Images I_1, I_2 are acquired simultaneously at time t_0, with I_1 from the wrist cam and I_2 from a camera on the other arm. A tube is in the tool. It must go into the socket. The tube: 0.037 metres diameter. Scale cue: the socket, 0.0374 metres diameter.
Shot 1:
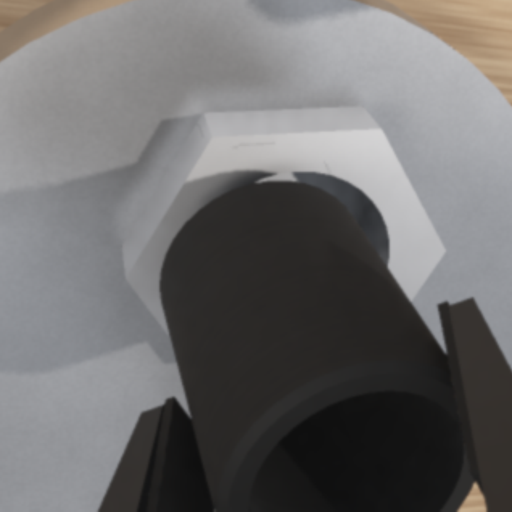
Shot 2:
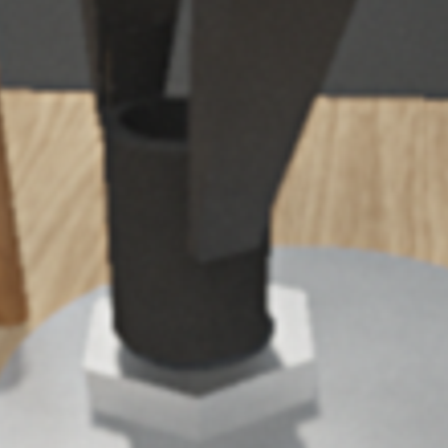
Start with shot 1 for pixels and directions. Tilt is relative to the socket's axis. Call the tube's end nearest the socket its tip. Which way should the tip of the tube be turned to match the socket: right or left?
Right
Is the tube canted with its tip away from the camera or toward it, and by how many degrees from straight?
Tip toward the camera, 4°
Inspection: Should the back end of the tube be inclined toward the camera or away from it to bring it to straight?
The back end should be inclined 4° toward the camera.
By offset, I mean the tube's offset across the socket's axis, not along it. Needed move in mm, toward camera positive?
-4 mm
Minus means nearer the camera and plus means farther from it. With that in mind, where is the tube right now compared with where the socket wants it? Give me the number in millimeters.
-4 mm
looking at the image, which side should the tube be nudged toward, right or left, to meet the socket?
right
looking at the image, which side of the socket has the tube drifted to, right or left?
left
